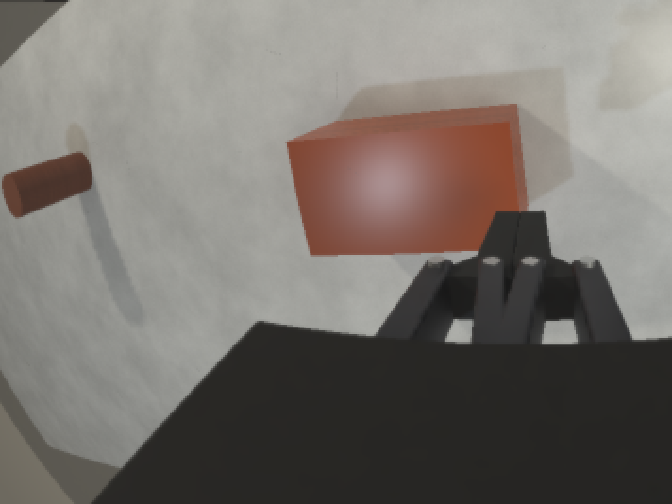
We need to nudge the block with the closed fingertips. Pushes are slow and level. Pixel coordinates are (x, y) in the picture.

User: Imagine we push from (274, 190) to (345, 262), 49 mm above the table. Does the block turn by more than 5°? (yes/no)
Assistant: yes
